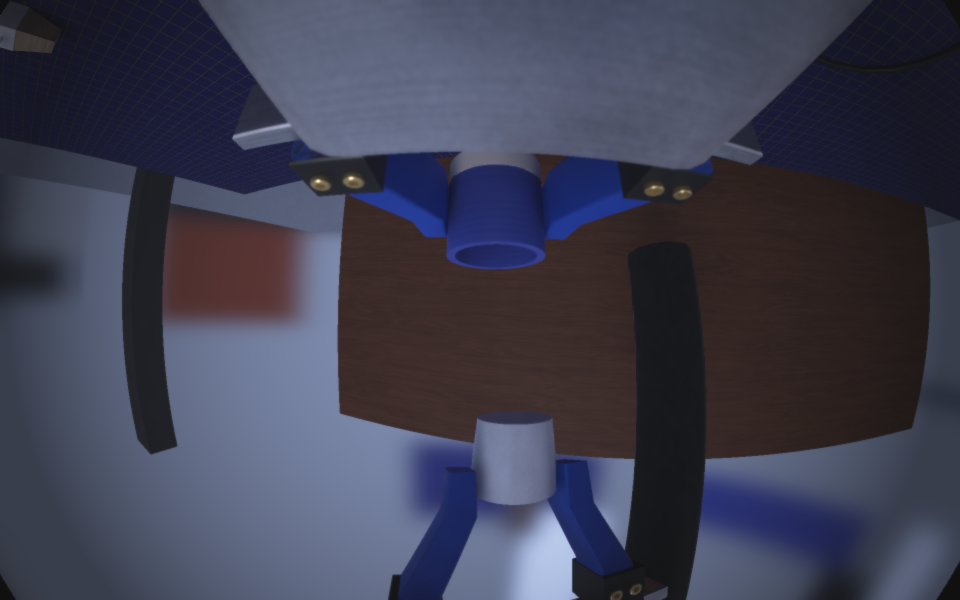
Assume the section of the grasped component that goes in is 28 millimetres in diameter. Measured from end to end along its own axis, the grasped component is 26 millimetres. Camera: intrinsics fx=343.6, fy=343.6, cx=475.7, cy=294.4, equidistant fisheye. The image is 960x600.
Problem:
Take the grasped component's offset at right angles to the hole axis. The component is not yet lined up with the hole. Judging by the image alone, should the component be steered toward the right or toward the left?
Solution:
Toward the left

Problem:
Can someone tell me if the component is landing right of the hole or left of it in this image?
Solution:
It's landing right of it.

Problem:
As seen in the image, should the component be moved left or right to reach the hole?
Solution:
Left
